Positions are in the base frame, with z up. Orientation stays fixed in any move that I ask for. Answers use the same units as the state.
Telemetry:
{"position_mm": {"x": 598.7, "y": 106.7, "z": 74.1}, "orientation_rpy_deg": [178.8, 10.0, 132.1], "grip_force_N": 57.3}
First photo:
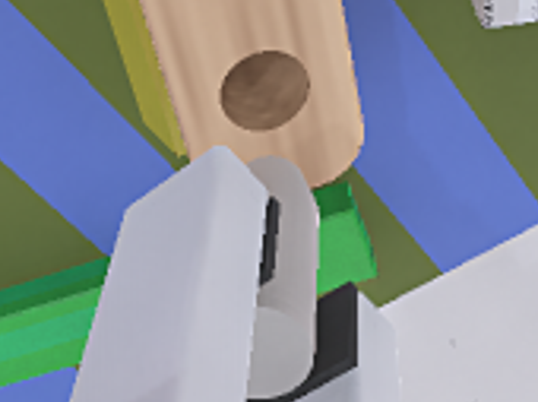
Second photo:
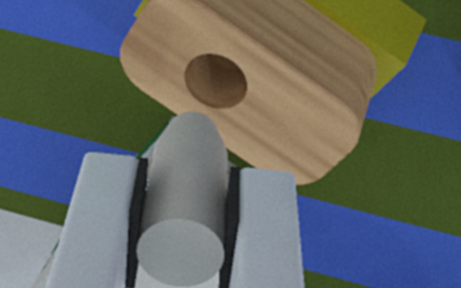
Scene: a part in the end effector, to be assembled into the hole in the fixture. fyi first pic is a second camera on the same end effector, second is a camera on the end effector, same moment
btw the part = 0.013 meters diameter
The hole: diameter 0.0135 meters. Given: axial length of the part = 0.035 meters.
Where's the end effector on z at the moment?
74.1
